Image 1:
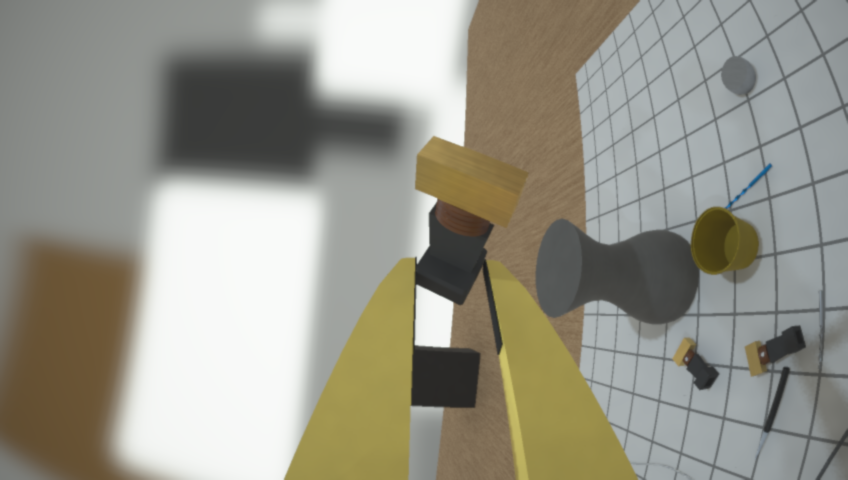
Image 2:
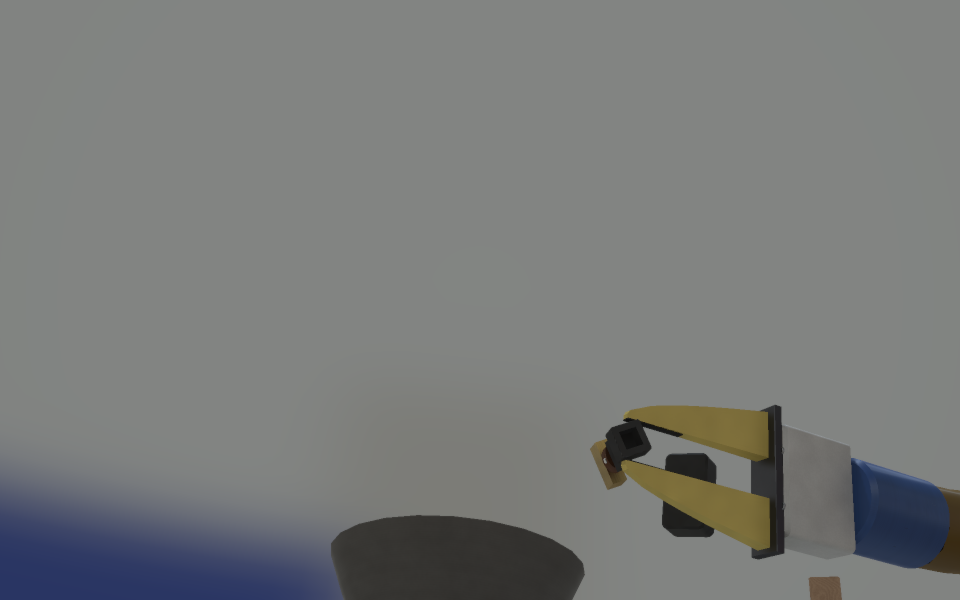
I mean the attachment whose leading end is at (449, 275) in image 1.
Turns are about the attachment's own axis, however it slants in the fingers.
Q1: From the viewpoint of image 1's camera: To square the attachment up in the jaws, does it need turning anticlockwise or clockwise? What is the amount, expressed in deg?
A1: 27° anticlockwise
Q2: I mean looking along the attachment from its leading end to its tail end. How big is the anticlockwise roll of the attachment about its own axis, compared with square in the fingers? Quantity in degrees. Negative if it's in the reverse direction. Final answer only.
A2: +27
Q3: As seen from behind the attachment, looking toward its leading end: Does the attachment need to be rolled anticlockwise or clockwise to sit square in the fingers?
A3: Anticlockwise
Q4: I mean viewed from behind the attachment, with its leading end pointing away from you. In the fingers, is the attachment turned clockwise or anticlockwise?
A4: Clockwise
